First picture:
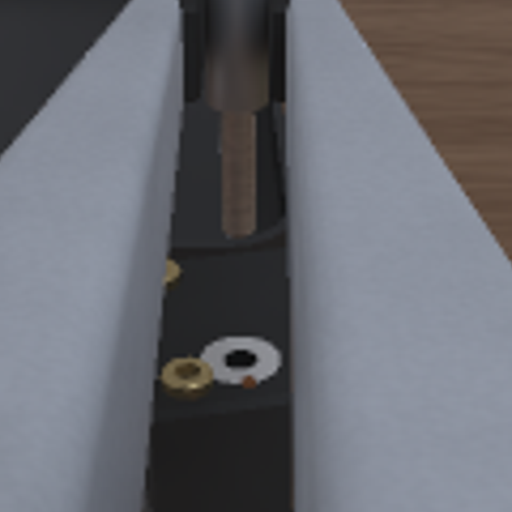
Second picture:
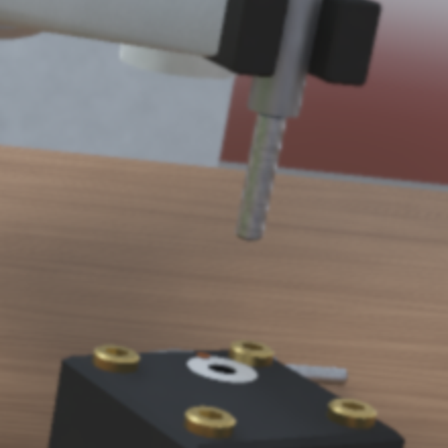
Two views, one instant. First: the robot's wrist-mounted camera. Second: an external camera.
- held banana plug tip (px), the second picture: [247, 238]
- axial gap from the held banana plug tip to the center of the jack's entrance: 19.6 mm
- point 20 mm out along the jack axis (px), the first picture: [238, 229]
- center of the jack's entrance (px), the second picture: [222, 369]
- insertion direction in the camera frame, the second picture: [-0.13, 0.92, 0.37]
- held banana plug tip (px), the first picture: [238, 232]
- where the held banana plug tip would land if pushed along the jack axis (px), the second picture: [222, 369]
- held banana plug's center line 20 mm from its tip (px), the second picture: [275, 96]
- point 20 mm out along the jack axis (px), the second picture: [248, 235]
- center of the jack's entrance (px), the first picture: [240, 359]
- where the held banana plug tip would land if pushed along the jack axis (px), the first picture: [240, 359]
